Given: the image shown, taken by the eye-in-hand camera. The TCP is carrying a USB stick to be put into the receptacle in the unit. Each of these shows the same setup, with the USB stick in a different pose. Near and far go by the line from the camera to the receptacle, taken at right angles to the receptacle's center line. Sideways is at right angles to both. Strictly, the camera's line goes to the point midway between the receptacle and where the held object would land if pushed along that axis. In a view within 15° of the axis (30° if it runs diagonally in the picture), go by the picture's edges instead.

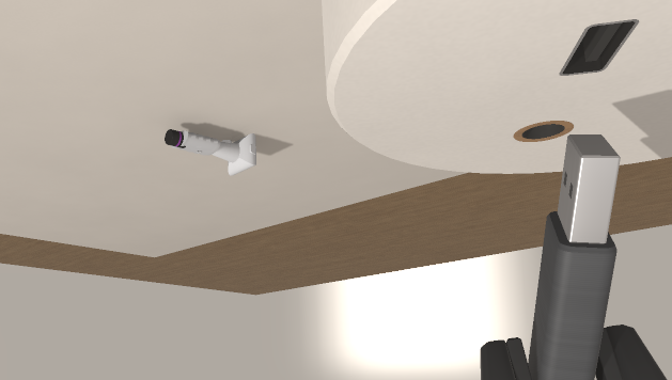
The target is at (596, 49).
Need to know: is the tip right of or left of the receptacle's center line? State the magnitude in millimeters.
Left, 1.9 mm
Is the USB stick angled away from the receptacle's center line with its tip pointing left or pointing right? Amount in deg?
Right, 14°
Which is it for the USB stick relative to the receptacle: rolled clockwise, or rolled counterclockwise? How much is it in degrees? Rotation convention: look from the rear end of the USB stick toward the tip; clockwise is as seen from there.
Counterclockwise, 7°
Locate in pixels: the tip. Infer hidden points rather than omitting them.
(592, 144)
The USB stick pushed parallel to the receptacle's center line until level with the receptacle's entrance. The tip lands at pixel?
(582, 72)
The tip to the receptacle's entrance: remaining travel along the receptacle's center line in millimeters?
10.5 mm

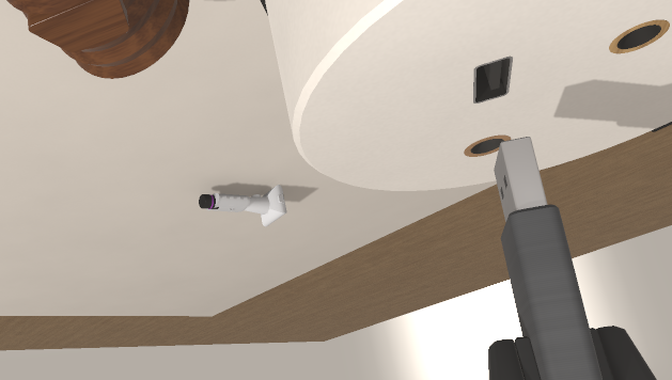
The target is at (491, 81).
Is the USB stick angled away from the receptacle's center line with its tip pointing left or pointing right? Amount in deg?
Right, 3°
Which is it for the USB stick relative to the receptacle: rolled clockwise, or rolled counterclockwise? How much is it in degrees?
Clockwise, 3°
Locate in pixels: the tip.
(510, 153)
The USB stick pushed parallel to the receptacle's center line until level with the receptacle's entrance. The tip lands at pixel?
(492, 93)
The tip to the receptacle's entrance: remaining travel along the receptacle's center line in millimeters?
11.3 mm

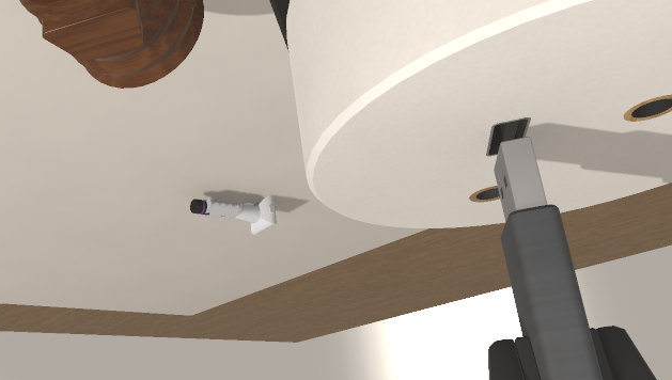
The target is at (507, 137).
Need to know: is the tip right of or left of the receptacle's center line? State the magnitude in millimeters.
0.0 mm
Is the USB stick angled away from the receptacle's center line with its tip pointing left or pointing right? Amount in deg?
0°
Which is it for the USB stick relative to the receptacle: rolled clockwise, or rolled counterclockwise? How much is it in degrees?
0°
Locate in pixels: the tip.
(510, 153)
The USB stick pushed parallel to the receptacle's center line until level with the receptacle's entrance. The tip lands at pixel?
(507, 137)
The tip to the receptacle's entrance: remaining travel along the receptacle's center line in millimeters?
2.8 mm

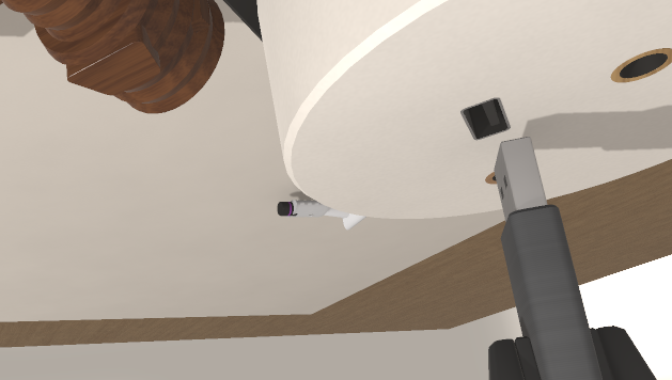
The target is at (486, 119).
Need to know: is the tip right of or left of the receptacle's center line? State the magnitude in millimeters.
Right, 2.1 mm
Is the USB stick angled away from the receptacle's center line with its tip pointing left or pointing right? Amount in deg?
Right, 3°
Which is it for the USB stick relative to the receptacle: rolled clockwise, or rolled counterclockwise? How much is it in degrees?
Clockwise, 13°
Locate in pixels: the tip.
(510, 153)
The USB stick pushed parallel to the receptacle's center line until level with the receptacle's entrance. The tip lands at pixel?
(505, 134)
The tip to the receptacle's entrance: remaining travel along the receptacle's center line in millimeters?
3.6 mm

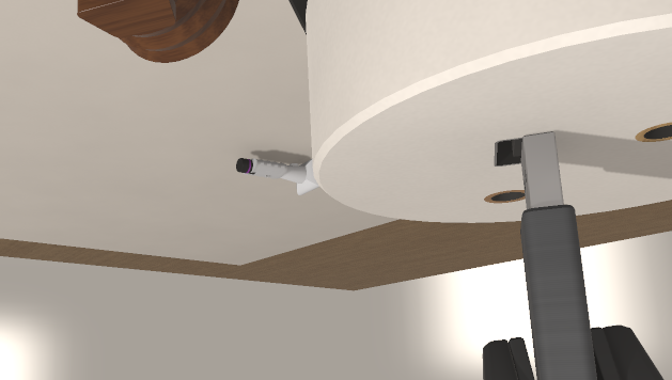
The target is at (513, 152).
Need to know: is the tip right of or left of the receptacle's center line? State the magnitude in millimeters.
Right, 3.5 mm
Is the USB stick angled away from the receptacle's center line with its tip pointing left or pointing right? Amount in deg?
0°
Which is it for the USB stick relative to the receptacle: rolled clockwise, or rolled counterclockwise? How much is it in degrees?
Counterclockwise, 1°
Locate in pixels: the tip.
(536, 145)
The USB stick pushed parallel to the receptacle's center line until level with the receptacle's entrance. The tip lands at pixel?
(536, 145)
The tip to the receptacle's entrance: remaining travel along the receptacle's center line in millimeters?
0.2 mm

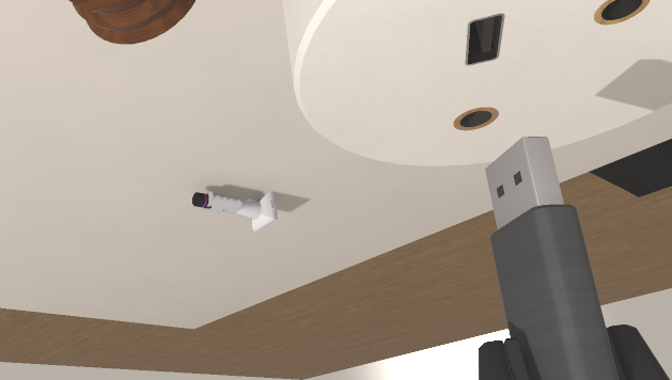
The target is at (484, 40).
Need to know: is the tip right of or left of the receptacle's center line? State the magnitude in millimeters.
Right, 0.3 mm
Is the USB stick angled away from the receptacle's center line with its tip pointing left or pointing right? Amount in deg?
Right, 1°
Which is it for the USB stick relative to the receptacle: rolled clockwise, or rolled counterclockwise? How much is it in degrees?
Clockwise, 24°
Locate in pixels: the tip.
(514, 153)
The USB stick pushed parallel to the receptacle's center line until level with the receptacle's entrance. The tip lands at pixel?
(487, 45)
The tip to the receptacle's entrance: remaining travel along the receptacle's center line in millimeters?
21.6 mm

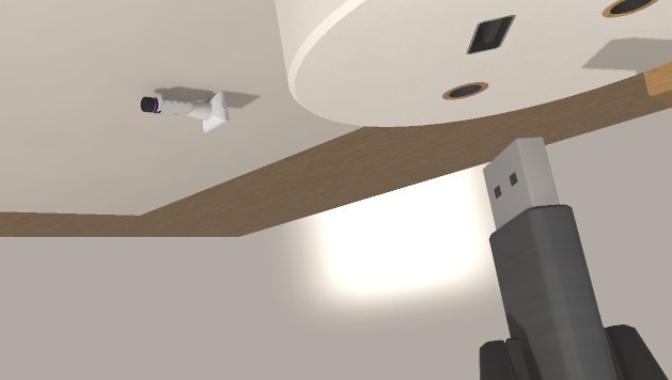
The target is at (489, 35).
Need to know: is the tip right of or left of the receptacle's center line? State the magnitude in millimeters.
Left, 0.4 mm
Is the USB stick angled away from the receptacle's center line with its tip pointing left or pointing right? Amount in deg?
Left, 2°
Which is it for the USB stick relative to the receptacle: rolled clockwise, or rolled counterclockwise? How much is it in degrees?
Clockwise, 18°
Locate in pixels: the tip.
(510, 153)
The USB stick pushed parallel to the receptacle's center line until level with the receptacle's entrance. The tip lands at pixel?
(487, 39)
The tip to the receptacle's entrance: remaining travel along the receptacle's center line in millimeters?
20.0 mm
